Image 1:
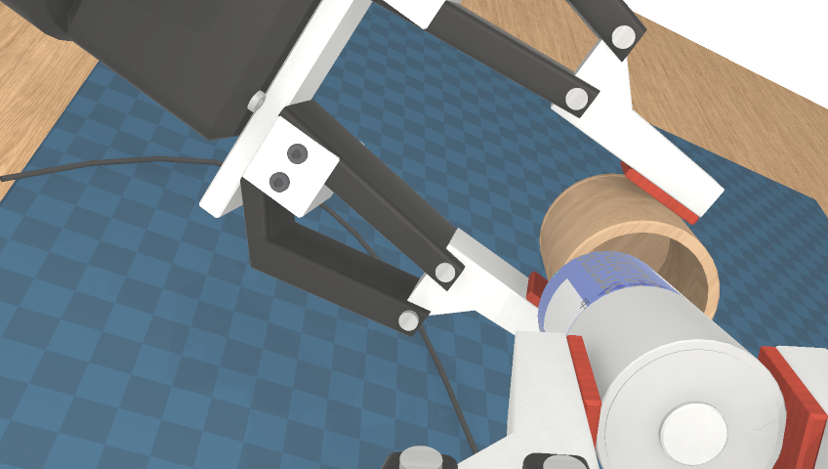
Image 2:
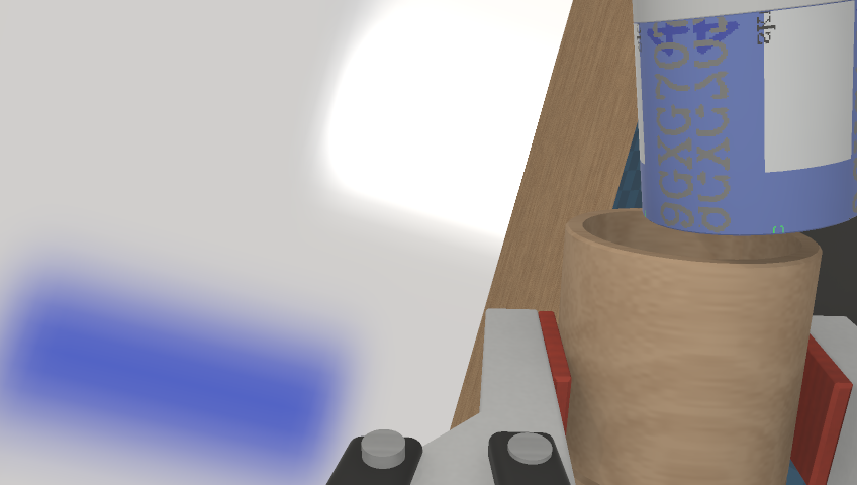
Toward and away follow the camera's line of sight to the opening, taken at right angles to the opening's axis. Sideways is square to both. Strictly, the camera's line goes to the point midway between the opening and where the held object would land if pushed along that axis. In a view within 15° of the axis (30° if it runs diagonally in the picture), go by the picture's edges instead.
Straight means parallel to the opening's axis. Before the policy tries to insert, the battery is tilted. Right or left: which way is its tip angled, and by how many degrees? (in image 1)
Left, 7 degrees

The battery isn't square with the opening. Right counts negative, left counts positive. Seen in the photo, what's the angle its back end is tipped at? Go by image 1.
-7°

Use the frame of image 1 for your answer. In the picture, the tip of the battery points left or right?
left

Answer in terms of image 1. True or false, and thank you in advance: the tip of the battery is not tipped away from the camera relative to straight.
False

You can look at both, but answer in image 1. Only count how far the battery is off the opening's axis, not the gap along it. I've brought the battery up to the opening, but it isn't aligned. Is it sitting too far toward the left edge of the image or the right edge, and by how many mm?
The left edge, 7.4 mm

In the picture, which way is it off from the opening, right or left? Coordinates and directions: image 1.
left
